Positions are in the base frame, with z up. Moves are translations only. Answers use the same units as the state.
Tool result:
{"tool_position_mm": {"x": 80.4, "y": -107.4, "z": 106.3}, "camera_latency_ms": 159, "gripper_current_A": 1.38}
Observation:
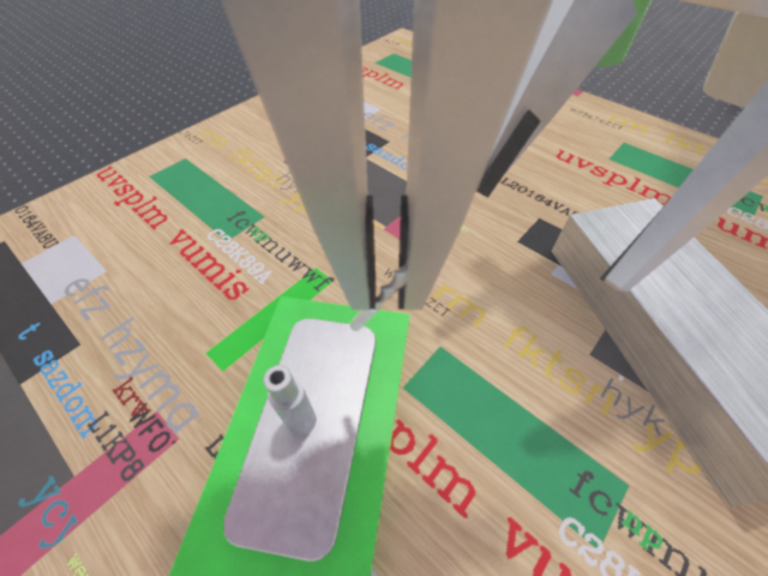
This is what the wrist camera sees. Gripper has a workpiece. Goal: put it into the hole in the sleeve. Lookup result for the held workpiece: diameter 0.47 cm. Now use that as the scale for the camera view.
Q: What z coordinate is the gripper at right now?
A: 106.3 mm
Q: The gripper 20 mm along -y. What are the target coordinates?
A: {"x": 80.4, "y": -127.4, "z": 106.3}
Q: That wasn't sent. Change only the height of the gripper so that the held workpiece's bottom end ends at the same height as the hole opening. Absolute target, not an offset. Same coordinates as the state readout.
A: {"x": 80.4, "y": -107.4, "z": 94.9}
